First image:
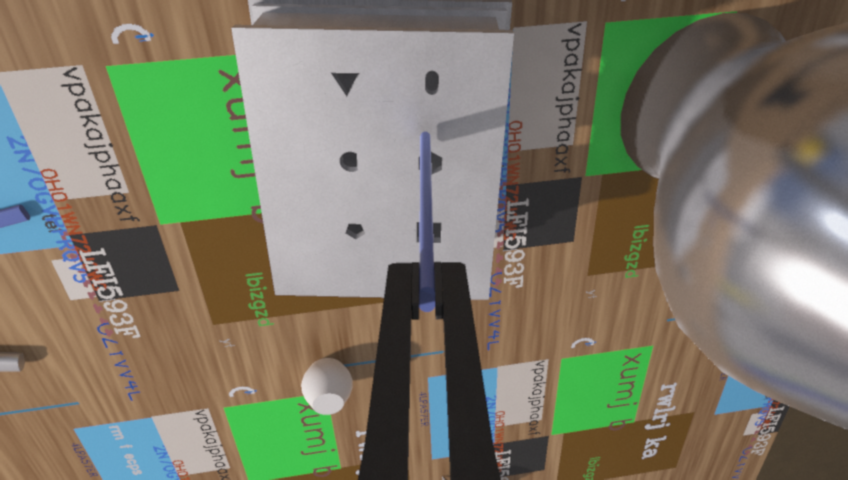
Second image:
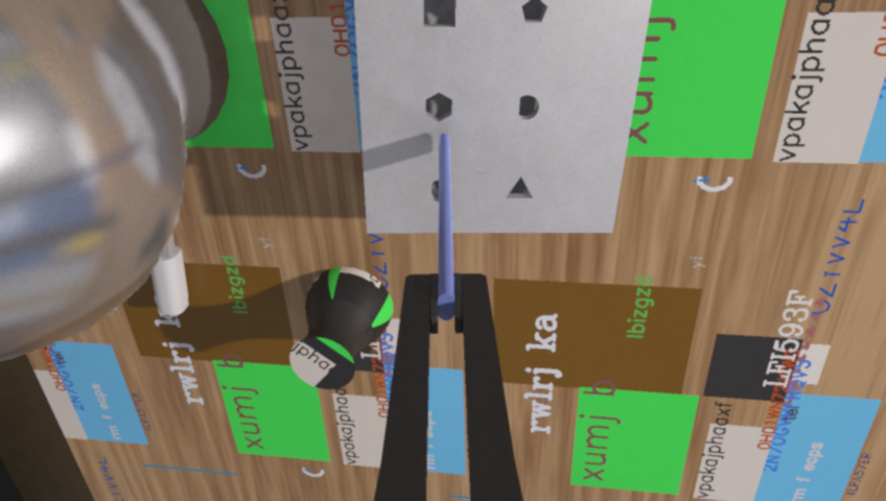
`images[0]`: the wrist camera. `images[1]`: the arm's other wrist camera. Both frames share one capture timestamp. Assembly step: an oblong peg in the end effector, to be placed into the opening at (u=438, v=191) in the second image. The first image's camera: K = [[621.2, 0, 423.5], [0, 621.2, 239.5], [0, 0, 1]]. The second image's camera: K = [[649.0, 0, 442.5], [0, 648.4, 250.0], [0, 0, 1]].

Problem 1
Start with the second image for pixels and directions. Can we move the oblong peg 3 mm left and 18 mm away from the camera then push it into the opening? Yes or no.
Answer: No. Tilt the oblong peg's rear end 2° towards the camera, pivoting on its tip. Then make that move, and slide it straight in.
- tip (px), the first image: [425, 141]
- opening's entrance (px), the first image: [432, 82]
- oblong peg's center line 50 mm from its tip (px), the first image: [426, 220]
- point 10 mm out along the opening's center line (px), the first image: [431, 95]
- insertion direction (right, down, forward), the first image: [0.02, -0.58, 0.82]
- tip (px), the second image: [444, 143]
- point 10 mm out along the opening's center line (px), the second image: [438, 204]
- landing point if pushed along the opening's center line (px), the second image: [444, 138]
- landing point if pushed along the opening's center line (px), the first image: [425, 136]

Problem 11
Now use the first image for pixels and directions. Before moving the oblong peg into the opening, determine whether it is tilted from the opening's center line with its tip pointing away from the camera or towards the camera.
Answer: away
